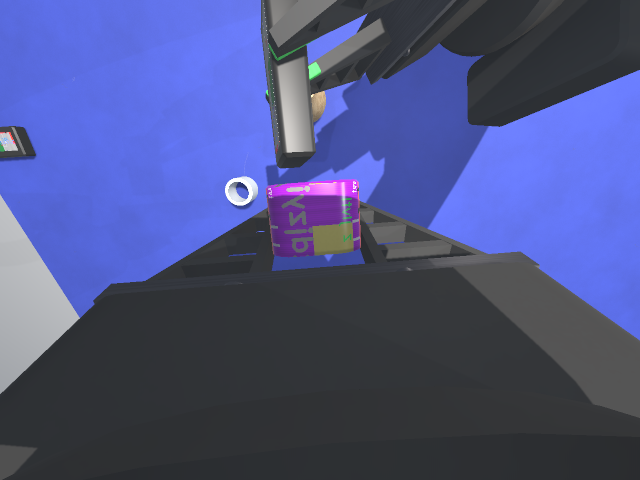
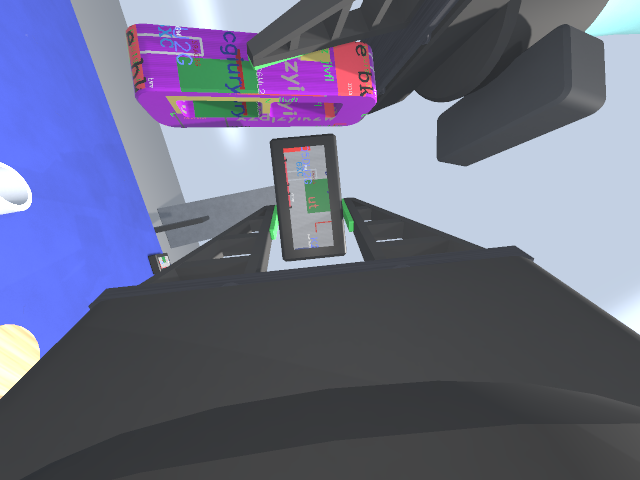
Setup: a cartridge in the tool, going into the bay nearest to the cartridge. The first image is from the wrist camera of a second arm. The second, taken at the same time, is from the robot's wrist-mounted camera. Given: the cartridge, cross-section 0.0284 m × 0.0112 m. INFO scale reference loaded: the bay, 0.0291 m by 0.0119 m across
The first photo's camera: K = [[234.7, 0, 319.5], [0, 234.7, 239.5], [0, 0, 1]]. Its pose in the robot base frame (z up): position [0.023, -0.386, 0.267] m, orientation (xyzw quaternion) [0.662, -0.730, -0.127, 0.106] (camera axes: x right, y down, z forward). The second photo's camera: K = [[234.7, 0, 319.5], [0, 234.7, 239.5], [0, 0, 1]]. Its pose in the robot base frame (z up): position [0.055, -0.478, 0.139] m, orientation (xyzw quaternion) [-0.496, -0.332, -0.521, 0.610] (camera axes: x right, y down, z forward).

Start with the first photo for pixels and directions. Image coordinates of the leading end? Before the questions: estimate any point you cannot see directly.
(294, 163)

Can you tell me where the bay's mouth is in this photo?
(317, 185)

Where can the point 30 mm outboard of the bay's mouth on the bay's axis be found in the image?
(311, 98)

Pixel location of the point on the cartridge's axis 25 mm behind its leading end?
(286, 90)

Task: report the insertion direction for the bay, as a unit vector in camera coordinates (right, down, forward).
[0.07, 0.98, 0.20]

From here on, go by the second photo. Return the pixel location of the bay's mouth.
(306, 110)

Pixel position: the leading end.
(302, 139)

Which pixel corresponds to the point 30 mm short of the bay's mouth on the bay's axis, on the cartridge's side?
(314, 184)

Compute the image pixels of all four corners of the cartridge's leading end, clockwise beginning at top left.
(272, 138), (332, 133), (331, 140), (275, 145)

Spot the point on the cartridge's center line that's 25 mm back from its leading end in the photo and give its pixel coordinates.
(308, 196)

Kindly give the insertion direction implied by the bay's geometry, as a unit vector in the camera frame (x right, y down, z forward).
[-0.12, -0.99, -0.05]

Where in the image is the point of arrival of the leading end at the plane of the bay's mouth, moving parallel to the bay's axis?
(300, 119)

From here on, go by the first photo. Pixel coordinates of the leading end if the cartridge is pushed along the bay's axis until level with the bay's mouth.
(296, 186)

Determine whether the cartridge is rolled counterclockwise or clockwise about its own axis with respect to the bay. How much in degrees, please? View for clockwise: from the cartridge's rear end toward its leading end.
13° counterclockwise

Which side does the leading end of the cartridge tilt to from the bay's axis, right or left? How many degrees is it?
1° right

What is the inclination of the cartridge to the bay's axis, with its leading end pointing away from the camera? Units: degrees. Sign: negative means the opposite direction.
-1

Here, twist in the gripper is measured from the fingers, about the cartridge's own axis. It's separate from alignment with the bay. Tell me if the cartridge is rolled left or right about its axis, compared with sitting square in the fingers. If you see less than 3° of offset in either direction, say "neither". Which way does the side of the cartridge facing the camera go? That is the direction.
neither

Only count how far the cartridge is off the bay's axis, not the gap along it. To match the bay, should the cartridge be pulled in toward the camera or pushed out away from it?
Pulled in

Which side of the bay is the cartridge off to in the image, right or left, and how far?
Left, 8.1 mm

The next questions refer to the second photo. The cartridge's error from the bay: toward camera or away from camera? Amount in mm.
Away from camera, 7.6 mm.

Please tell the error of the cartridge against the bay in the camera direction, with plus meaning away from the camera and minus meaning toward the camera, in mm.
+7.6 mm
